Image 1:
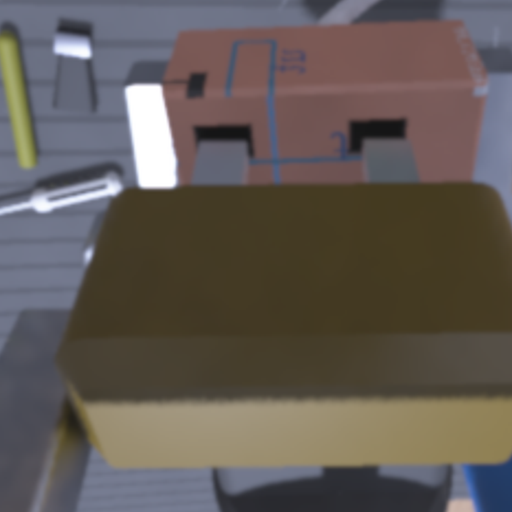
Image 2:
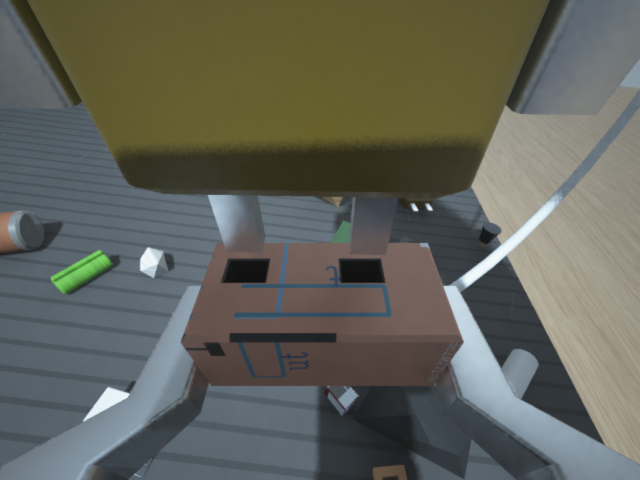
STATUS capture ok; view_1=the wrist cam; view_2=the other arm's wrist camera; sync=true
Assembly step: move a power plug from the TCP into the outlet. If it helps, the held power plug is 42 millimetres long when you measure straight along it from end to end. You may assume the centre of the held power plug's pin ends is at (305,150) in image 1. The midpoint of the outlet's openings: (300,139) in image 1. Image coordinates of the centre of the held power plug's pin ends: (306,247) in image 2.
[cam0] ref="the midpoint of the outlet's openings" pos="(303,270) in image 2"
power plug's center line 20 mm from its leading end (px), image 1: (306,253)
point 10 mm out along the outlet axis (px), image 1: (300,182)
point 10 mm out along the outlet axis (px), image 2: (301,232)
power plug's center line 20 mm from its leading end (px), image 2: (301,145)
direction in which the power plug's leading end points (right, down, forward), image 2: [0.00, 0.72, 0.69]
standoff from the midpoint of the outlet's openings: 4.8 mm
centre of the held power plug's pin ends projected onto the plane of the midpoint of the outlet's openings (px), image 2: (307,264)
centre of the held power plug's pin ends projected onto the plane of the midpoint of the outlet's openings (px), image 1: (304,131)

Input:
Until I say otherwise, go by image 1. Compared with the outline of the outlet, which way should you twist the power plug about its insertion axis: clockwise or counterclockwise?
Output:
Twist it counterclockwise.

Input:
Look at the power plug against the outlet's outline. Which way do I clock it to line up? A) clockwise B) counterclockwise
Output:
B

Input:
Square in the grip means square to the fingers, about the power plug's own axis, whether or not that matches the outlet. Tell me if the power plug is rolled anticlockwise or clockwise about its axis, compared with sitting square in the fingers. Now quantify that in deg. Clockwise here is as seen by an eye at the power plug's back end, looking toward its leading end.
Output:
0°

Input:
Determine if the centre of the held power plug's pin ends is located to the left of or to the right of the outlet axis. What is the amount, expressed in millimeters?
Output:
0.6 mm right

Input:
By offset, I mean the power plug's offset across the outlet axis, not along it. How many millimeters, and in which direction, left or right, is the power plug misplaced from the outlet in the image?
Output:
0.6 mm, right

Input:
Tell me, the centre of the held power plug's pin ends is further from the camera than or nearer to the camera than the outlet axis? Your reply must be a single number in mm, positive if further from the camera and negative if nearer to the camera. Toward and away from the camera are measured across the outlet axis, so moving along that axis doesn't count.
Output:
-1.5

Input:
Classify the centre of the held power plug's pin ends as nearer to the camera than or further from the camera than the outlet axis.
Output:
nearer

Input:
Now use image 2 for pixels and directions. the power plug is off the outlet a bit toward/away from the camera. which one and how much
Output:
away, 1.4 mm

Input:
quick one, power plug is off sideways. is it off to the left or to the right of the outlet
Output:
to the right

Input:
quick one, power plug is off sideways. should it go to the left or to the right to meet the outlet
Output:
to the left
